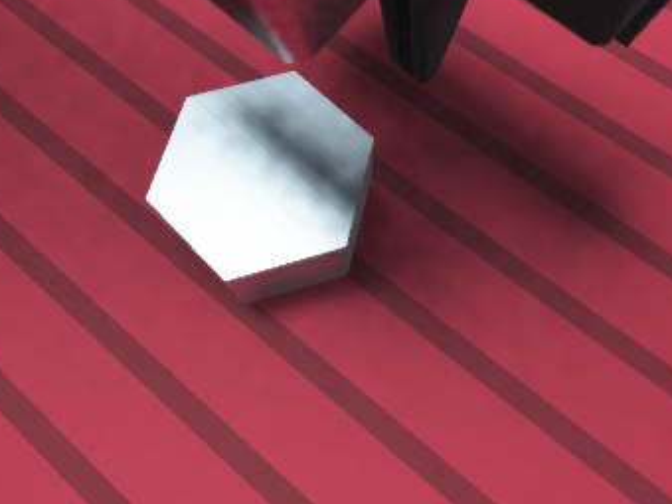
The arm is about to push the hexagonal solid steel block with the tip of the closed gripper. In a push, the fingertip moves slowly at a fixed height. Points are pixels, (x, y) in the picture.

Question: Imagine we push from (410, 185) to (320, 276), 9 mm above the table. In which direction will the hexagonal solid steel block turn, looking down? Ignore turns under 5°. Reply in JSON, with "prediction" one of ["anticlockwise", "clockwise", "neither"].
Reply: {"prediction": "clockwise"}
